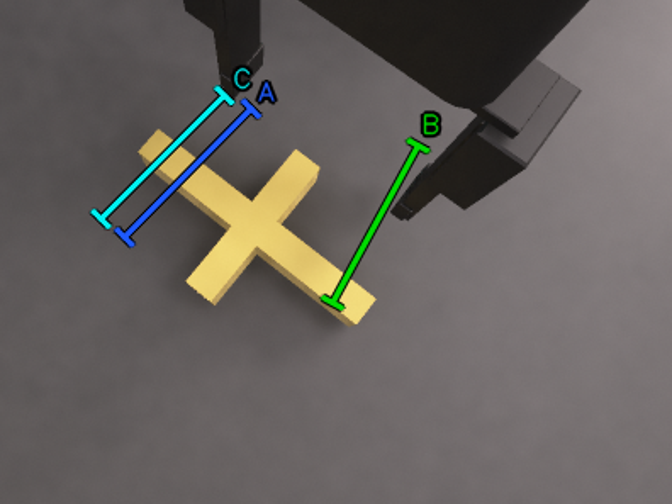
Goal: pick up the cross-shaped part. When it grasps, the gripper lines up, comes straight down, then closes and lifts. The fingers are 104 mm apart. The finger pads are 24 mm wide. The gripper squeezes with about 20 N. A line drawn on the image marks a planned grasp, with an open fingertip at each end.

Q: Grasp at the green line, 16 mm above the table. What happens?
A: A finger hits the cross-shaped part on the way in.
